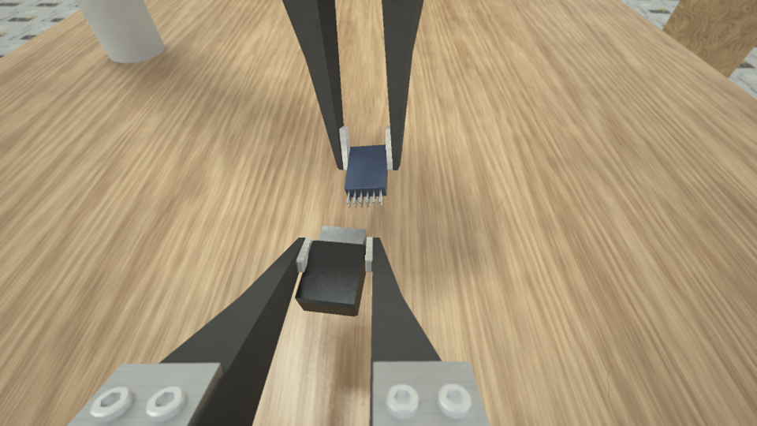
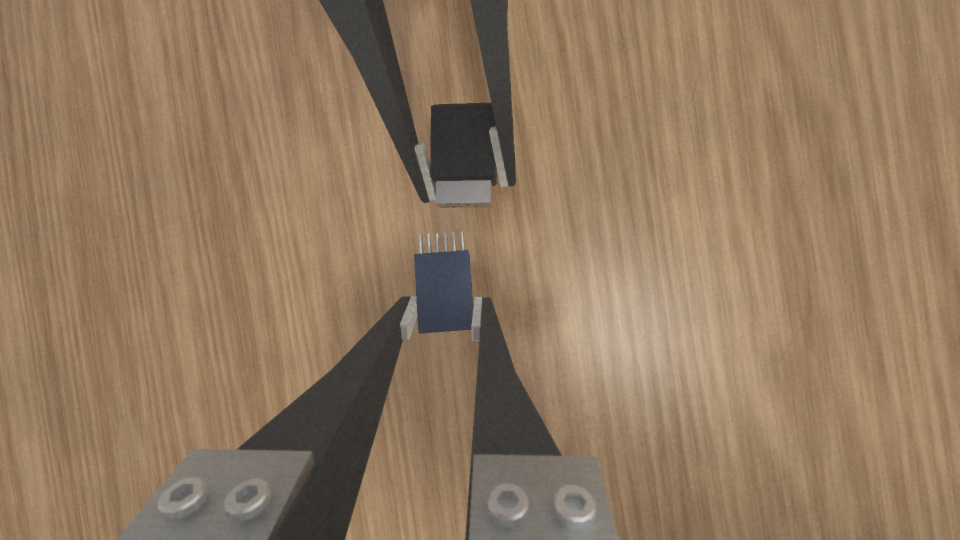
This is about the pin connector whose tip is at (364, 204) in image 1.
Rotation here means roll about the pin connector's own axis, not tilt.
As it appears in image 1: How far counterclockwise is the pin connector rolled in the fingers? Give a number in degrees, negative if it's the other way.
0
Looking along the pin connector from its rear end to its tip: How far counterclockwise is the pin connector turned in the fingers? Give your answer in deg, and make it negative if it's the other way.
0
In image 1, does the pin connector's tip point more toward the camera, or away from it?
toward
